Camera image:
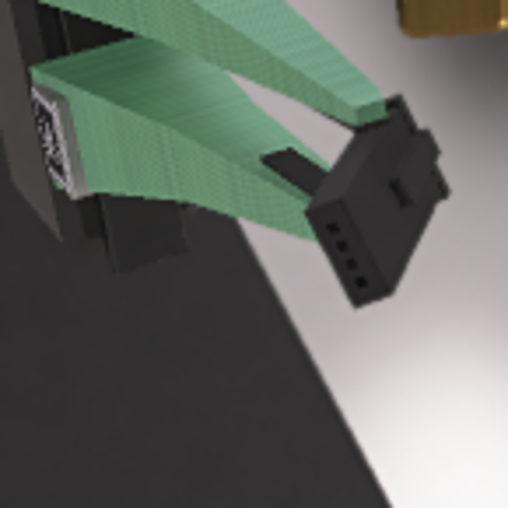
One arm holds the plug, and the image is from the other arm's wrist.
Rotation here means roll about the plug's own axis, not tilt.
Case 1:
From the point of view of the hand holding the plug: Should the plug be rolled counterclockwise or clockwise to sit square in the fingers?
counterclockwise
